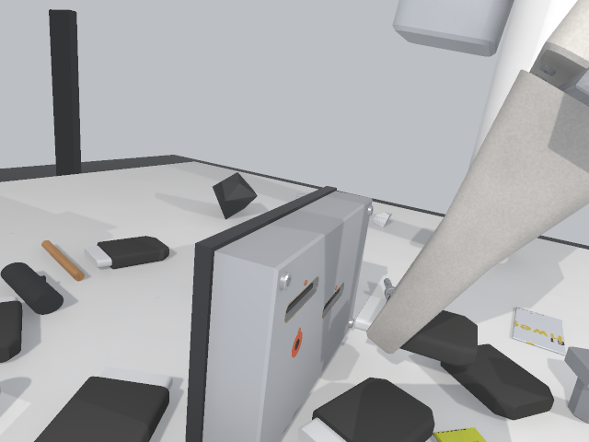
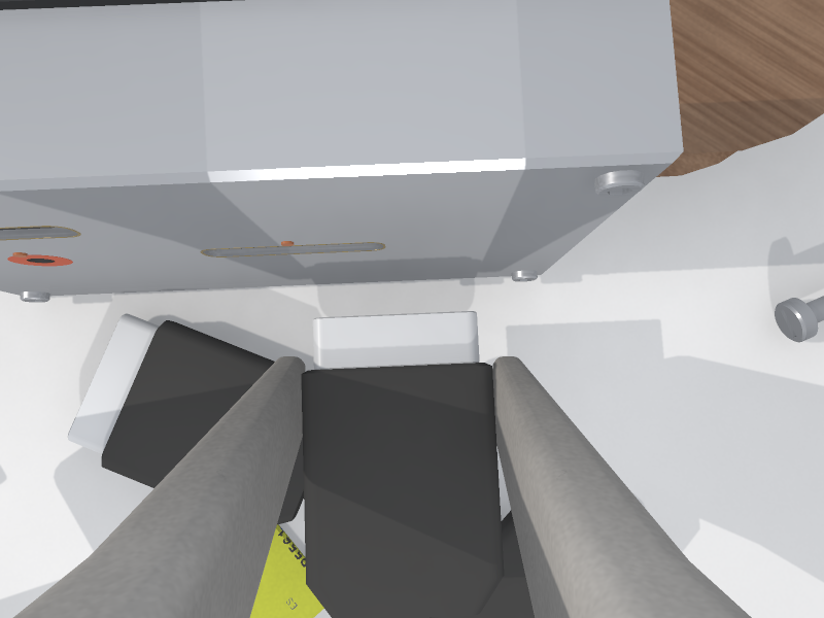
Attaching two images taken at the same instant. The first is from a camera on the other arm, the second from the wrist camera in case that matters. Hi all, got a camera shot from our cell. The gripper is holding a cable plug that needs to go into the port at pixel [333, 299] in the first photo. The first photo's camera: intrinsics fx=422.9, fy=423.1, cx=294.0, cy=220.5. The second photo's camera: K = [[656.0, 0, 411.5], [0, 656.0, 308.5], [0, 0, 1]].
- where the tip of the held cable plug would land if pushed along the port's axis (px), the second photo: [392, 256]
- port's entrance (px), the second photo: [293, 249]
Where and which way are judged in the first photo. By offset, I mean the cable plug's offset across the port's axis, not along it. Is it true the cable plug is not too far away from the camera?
No
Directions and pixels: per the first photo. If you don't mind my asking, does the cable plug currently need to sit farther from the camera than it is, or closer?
closer
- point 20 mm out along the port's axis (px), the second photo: [296, 369]
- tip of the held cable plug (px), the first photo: [362, 310]
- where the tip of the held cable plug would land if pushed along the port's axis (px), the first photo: [341, 304]
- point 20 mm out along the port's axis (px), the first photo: [377, 312]
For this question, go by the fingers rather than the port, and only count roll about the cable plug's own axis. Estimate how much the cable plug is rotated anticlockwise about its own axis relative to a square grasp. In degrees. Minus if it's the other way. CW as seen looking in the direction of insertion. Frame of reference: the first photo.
0
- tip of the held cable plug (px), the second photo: [394, 315]
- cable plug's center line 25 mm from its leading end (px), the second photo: [400, 457]
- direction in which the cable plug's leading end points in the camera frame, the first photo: [-0.91, -0.21, 0.35]
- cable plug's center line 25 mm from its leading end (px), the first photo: [415, 326]
